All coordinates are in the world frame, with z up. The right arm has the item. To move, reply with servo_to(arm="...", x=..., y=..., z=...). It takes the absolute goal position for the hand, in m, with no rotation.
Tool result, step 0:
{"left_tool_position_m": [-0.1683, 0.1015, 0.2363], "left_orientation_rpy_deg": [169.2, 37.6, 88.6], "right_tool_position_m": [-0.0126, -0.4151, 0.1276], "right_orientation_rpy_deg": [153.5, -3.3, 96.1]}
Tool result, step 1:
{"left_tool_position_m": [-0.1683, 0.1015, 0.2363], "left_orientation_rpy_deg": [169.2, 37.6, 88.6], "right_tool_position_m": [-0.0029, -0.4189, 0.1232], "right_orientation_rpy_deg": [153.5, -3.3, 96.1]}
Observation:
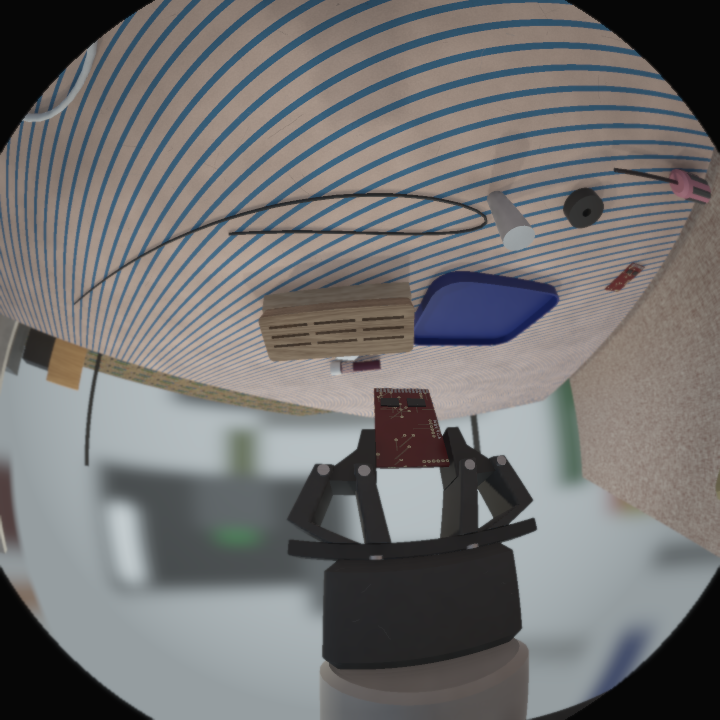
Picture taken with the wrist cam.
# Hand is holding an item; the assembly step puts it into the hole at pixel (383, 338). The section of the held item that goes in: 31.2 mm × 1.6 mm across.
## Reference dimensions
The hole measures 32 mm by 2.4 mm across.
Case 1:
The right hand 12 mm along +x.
servo_to(arm="right", x=0.0091, y=-0.4189, z=0.1232)

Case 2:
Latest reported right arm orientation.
[153.5, -3.3, 96.1]
